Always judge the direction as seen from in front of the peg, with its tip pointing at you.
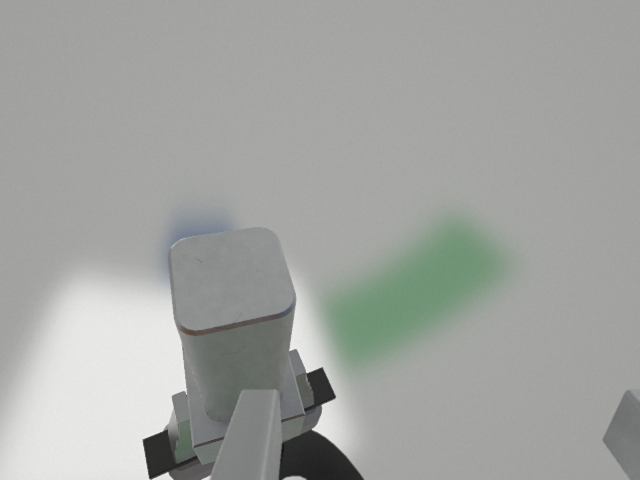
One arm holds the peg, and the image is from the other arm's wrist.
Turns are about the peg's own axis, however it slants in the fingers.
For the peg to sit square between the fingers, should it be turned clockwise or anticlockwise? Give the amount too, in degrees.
Anticlockwise, 7°
